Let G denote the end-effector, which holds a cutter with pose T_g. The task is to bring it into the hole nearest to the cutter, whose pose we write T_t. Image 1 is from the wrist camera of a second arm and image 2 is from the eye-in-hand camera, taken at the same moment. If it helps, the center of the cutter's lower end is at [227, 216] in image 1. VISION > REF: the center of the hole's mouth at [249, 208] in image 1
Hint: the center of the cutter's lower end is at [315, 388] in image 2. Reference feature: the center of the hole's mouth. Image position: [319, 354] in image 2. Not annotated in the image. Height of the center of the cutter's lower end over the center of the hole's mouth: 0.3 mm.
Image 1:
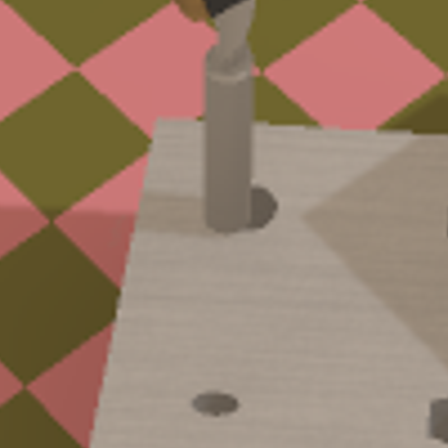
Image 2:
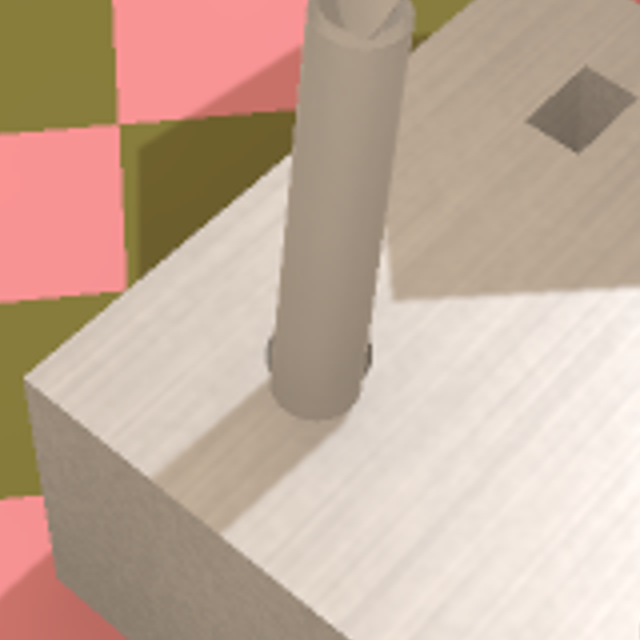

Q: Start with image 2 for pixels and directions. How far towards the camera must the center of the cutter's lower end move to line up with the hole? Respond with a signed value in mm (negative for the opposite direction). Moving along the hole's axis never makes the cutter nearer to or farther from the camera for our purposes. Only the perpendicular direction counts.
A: -2.3

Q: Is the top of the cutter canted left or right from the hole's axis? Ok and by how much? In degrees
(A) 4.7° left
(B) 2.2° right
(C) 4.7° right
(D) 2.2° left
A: C

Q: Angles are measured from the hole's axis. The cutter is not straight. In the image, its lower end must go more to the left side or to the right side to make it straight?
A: right

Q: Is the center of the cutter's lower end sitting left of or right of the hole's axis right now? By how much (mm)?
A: left, 0.2 mm

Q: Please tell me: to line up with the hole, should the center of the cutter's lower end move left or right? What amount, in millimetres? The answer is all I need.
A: right, 0.2 mm

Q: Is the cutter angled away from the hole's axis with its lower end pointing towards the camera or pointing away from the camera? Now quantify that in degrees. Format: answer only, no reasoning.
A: towards, 2.7°

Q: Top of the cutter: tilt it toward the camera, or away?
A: Toward
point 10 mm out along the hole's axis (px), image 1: [241, 146]
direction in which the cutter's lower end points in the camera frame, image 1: [-0.07, 0.64, 0.76]
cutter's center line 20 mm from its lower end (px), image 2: [349, 103]
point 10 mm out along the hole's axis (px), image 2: [318, 228]
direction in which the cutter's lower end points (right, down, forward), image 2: [-0.11, 0.77, 0.63]
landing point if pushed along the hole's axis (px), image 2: [315, 392]
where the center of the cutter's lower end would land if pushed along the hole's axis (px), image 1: [227, 218]

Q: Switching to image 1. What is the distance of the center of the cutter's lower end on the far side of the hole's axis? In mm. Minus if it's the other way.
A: -0.9
